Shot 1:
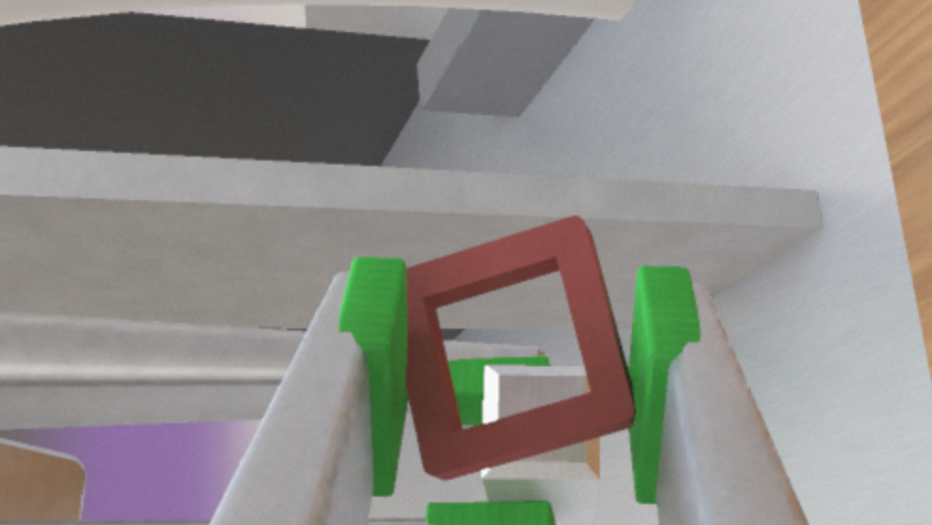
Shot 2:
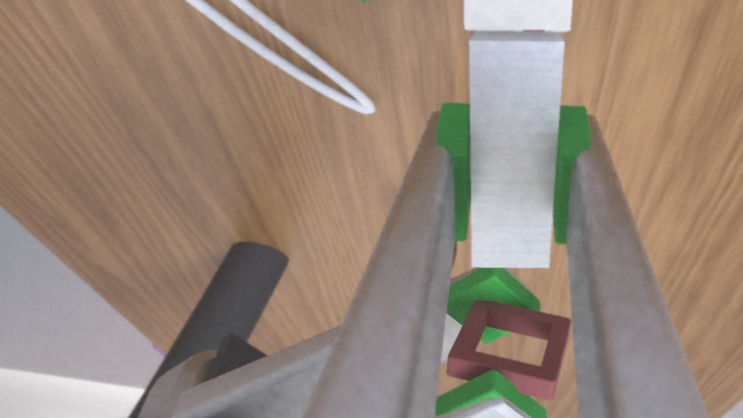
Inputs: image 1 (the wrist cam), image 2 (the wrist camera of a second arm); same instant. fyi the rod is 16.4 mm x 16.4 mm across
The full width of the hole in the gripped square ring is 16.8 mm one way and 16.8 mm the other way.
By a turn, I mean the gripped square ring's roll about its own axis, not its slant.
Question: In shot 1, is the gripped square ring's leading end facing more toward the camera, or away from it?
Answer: away

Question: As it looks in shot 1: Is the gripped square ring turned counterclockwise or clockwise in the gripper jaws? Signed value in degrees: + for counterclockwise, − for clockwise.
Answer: 15

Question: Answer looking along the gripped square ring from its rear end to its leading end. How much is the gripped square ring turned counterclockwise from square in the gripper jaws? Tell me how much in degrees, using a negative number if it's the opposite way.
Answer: 15

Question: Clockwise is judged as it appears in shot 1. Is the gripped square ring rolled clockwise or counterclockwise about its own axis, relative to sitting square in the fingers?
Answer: counterclockwise

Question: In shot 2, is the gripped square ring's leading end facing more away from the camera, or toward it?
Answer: toward

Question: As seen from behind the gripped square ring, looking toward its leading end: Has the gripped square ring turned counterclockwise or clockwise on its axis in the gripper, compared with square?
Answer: counterclockwise
